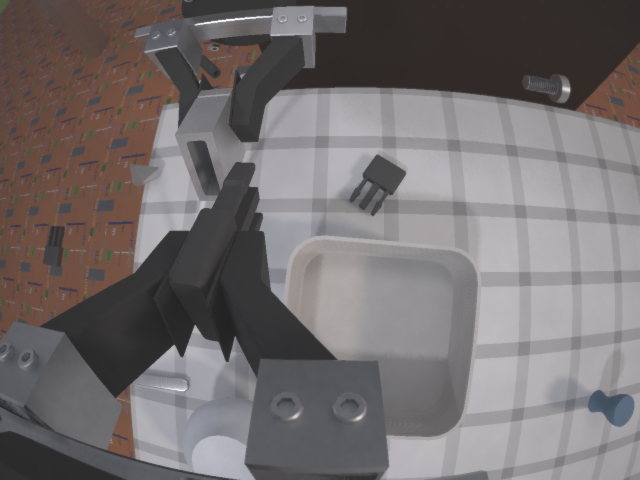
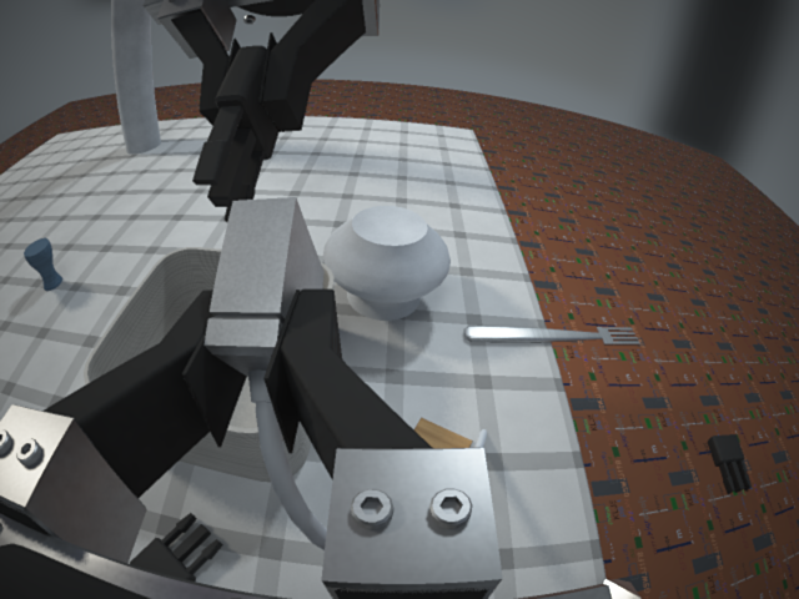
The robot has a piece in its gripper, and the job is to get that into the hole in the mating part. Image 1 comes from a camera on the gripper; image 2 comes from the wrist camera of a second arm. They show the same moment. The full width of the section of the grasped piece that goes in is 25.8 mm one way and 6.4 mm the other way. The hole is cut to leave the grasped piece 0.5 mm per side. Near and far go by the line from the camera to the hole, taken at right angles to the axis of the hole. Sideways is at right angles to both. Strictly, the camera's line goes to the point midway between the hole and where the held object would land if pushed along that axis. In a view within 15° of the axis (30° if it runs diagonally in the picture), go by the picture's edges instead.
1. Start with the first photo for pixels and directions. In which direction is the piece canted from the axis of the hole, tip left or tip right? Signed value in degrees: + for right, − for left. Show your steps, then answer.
Tip at (249, 191)
30 mm back along its center line: (220, 264)
If it were straight, that would be at (233, 271)
The difference has a component of 14.1 px left
At about 3.69 px/mm, that's 14.1 / 3.69 = 3.8 mm
Its rear end leans asin(3.8 / 30) = 7° that way, so its tip points right
=> 7

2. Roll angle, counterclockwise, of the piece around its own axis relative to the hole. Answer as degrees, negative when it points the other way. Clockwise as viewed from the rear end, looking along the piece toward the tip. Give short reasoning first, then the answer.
Across its tip, its midline runs from (240, 191) to (259, 192)
Matched to the hole, that would run from (240, 191) to (259, 192)
So it's rolled about 0°
=> 0

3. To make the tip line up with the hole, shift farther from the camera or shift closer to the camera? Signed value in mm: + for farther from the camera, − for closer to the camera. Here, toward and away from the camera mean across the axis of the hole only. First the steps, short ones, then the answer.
The first photo: tip at (249, 191), hole at (204, 170)
The second photo: tip at (220, 203), hole at (283, 240)
Let g be the gap along the axis, d the offset away from the first photo's camera, and s the offset to the right in the first photo
s ≈ 17.2 mm
In the first photo it looks 1.5 mm out along the axis: 0.72 g + 0.7 d - 0.07 s = 1.5
In the second photo it looks 7.4 mm out along the axis: 0.87 g - 0.36 d - 0.35 s = 7.4
Solving: g = 11.9 mm, d = -8.4 mm
=> 8.4

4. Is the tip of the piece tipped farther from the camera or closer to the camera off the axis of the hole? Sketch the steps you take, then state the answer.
If it were straight, the piece would be seen about 47° from end-on
It's seen about 43° from end-on
Its rear end leans 47 - 43 = 4° closer to the camera, so its tip points farther from the camera
=> Farther
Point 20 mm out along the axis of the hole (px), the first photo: (189, 211)
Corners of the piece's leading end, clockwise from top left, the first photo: (234, 162), (254, 162), (263, 218), (246, 216)
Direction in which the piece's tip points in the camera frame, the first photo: [0.11, -0.75, 0.66]
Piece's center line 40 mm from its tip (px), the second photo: (259, 92)
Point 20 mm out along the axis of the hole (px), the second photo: (294, 175)
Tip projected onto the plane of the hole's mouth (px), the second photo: (210, 242)
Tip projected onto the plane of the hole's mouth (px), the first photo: (255, 167)
